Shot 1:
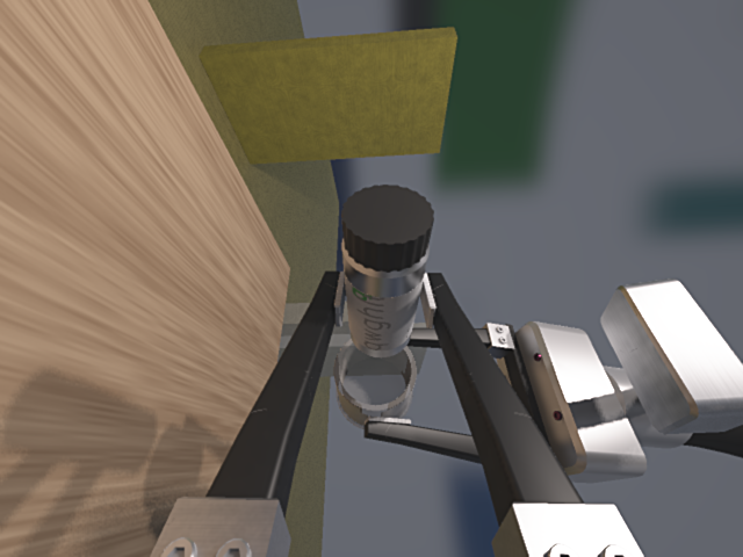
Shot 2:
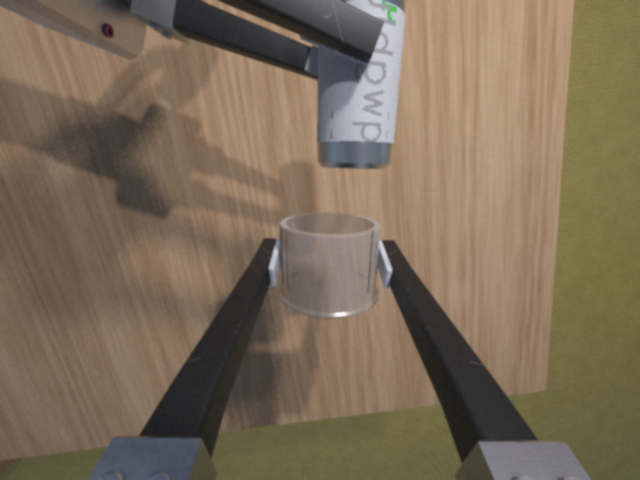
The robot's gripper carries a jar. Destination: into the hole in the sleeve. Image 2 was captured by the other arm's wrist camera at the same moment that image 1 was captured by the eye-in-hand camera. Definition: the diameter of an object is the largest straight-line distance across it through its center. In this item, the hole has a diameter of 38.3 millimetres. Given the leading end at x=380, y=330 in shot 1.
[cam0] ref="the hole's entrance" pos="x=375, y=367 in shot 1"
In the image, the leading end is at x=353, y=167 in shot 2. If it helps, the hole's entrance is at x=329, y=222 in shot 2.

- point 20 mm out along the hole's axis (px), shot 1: x=375, y=350
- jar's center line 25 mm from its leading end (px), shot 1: x=382, y=301
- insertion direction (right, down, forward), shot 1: [-0.01, 0.63, 0.78]
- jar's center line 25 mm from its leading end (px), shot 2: x=357, y=98
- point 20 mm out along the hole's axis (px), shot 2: x=331, y=175
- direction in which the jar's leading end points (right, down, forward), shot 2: [-0.01, 0.96, 0.29]
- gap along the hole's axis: 23.4 mm
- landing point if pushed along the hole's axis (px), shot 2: x=350, y=223
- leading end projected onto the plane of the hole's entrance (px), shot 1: x=378, y=352
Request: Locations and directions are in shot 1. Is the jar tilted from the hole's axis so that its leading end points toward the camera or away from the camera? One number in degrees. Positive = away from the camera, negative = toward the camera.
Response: 0
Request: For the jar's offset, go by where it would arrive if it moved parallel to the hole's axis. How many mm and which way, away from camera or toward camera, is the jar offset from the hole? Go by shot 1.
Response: 9.1 mm away from the camera.
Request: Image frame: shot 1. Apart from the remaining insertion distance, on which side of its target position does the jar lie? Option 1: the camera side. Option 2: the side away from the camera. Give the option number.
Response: 2
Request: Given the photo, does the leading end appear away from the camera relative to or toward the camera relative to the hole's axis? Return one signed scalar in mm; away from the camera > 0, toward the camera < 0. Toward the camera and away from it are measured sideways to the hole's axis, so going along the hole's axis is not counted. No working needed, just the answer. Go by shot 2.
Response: -1.3
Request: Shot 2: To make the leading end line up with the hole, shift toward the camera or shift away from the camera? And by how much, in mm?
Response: away, 1.3 mm
